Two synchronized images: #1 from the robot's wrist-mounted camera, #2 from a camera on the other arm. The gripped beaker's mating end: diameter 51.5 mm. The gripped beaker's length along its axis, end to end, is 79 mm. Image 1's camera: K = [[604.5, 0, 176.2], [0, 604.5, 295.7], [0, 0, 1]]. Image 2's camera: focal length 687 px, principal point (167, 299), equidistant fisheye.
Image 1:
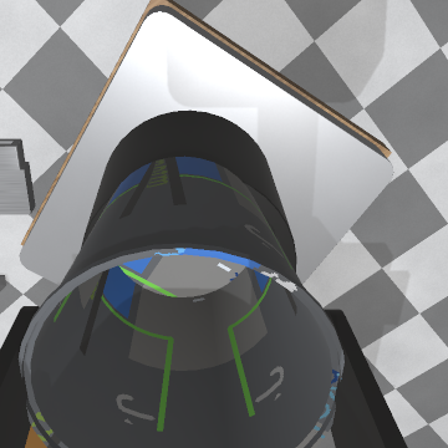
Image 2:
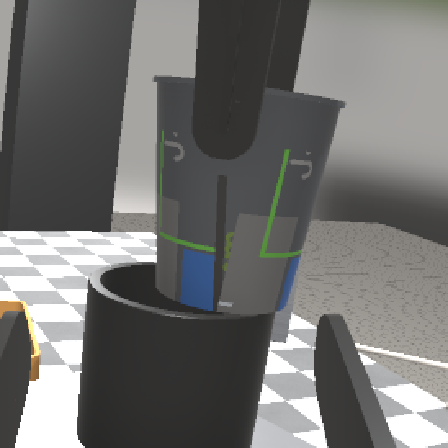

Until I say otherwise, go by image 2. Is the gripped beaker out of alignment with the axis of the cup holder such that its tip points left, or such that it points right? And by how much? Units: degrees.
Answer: 0°
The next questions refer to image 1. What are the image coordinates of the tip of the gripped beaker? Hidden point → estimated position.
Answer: (182, 232)
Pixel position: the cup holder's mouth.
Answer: (187, 271)
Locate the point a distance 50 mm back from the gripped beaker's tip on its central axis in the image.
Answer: (181, 317)
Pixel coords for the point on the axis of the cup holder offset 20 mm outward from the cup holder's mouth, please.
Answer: (188, 303)
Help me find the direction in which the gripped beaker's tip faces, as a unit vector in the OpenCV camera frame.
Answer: [0.01, -0.53, 0.85]
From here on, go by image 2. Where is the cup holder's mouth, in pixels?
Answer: (183, 286)
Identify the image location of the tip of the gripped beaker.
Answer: (221, 292)
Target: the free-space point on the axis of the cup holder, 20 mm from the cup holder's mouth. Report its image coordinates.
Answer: (189, 236)
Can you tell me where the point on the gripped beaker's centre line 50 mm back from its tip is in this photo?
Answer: (239, 164)
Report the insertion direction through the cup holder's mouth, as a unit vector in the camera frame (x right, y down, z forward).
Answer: [-0.12, 0.95, 0.29]
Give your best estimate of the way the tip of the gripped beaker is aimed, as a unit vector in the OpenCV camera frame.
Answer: [-0.12, 0.95, 0.29]
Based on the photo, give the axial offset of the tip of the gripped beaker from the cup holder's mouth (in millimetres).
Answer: 0.1 mm
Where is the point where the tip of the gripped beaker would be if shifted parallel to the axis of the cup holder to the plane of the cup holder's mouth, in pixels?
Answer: (221, 292)
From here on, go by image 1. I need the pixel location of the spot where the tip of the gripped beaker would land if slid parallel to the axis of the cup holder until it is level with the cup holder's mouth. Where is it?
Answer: (182, 232)
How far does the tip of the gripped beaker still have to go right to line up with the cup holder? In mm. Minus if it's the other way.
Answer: +1.9
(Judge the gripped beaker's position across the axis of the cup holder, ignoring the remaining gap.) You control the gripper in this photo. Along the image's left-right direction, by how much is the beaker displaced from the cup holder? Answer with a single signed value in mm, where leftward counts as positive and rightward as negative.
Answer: +1.9 mm
